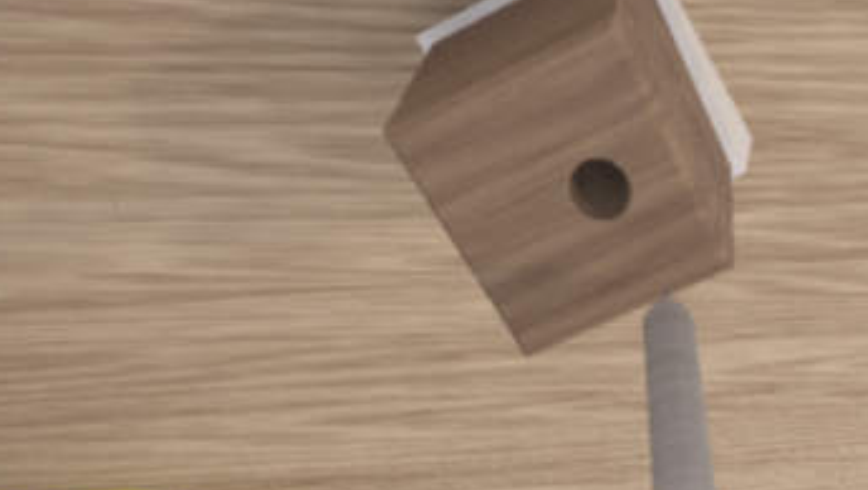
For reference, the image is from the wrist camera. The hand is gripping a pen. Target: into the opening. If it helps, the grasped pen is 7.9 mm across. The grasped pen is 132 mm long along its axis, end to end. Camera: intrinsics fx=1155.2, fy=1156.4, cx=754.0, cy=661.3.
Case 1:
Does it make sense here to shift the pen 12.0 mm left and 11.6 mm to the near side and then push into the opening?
No. Tilt the pen's tail end 4 degrees left, pivoting on its leading end. Then make that move, and guide it straight in.
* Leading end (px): (665, 293)
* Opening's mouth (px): (599, 190)
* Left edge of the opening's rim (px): (568, 185)
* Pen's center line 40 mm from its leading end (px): (678, 432)
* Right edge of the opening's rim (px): (629, 196)
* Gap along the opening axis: 6.8 mm
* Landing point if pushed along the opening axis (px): (666, 274)
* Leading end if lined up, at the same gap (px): (596, 209)
